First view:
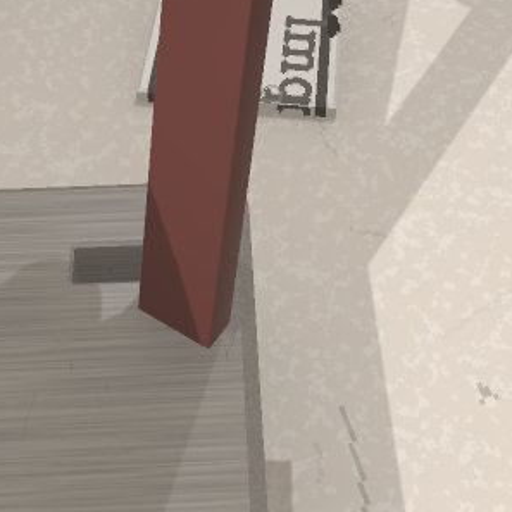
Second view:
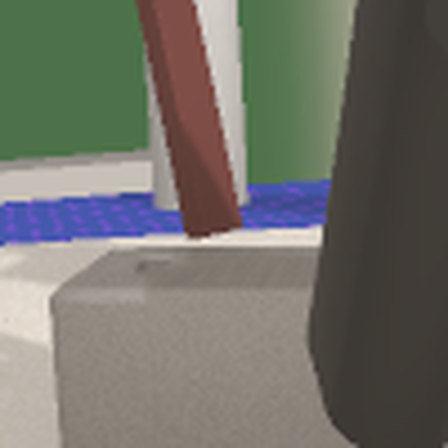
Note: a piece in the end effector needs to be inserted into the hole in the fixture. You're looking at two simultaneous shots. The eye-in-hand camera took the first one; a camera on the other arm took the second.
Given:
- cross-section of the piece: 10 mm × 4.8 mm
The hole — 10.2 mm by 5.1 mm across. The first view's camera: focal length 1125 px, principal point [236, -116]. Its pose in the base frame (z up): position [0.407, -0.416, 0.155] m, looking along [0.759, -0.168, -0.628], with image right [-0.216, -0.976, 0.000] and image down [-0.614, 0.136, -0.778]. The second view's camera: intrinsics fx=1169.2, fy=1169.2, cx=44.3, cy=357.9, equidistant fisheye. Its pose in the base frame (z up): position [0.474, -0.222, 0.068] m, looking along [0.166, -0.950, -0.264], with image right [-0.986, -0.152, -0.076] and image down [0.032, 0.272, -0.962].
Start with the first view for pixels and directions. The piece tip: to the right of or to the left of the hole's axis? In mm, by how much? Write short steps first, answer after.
Tip at [183, 314], hole at [113, 261]
Gap along the axis ≈ 3.4 mm
Pushed straight in, it lands at [184, 329]
Its miss has a component of 64.6 px to the right
Scale that way ≈ 8.23 px/mm
Offset = 64.6 / 8.23 = 7.8 mm
Answer: right, 7.8 mm

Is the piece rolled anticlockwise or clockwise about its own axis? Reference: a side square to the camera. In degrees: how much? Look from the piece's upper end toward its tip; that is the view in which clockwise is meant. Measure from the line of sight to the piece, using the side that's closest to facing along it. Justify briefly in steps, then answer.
Across its tip, its midline runs from [148, 294] to [219, 335]
Square to the camera, that would run from [141, 310] to [226, 318]
So it's rolled about 28° clockwise
Answer: clockwise, 28°

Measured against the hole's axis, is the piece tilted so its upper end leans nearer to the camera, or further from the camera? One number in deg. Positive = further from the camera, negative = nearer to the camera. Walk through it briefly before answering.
If it were straight, the piece would be seen about 30° from end-on
It's seen about 40° from end-on
Its upper end leans 40 - 30 = 10° further from the camera, so its tip points nearer to the camera
Answer: 10

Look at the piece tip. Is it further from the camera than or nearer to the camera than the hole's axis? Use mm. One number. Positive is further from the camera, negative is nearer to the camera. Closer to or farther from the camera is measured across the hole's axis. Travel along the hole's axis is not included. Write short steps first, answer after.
The first view: tip at [183, 314], hole at [113, 261]
The second view: tip at [215, 234], hole at [151, 263]
Let g be the gap along the axis, d the offset away from the first view's camera, and s the offset to the right in the first view
s ≈ 7.9 mm
In the first view it looks -7.1 mm out along the axis: 0.54 g + 0.84 d - 0.04 s = -7.1
In the second view it looks 4.5 mm out along the axis: 0.98 g + 0.03 d + 0.19 s = 4.5
Solving: g = 3.4 mm, d = -10.2 mm
Answer: -10.2

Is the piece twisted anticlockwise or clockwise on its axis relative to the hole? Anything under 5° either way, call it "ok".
clockwise

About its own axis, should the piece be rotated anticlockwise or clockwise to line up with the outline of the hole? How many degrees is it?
anticlockwise, 34°
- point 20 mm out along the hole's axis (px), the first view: [101, 162]
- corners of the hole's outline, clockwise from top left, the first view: [74, 245], [154, 242], [154, 278], [71, 281]
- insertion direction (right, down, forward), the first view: [0.00, 0.78, 0.63]
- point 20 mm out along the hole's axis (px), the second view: [144, 147]
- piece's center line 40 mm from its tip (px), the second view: [168, 12]
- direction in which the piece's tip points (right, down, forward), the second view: [0.20, 0.97, 0.11]
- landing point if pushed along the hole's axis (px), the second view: [215, 253]
